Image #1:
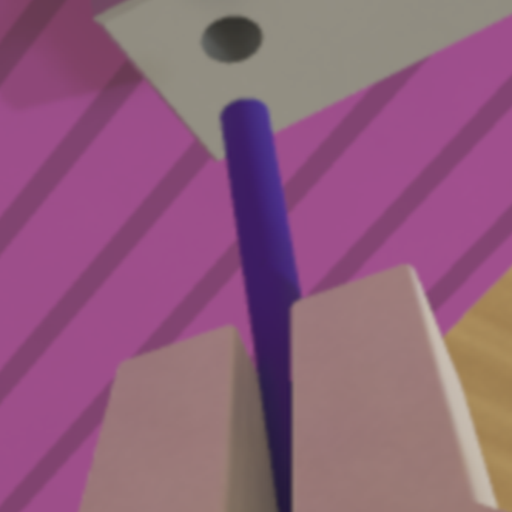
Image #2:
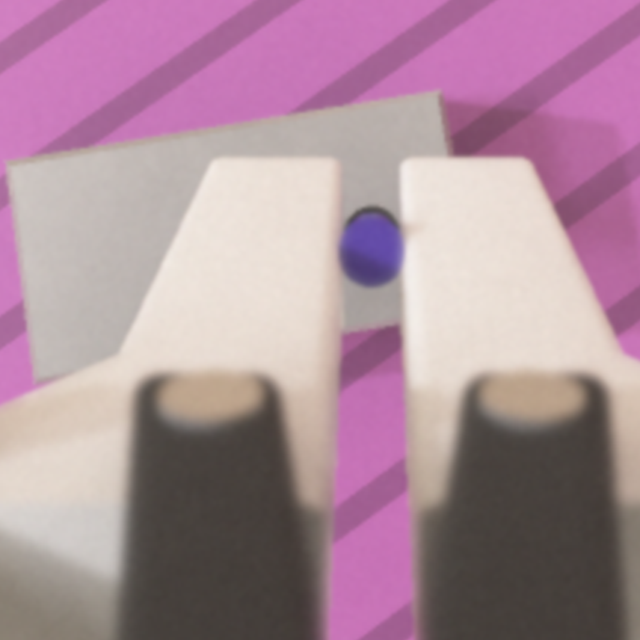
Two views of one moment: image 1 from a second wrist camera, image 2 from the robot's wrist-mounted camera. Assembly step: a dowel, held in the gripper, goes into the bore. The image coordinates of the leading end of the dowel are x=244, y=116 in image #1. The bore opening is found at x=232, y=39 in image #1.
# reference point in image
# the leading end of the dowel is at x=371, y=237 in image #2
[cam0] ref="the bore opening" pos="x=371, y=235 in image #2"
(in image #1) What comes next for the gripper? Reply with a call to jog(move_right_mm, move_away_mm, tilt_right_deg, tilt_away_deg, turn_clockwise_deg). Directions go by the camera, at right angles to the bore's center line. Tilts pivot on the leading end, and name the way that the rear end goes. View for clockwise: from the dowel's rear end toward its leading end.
jog(0.0, 0.0, 0, 0, 0)
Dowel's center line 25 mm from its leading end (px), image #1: x=283, y=356
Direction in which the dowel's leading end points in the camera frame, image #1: [-0.13, -0.57, 0.81]
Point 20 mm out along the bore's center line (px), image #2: x=371, y=240
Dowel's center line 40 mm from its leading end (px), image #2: x=371, y=251
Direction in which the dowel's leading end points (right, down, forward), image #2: [0.00, 0.13, 0.99]
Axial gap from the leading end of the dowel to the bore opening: 9.6 mm
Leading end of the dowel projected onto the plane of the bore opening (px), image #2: x=371, y=235
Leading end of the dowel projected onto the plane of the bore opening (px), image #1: x=232, y=39
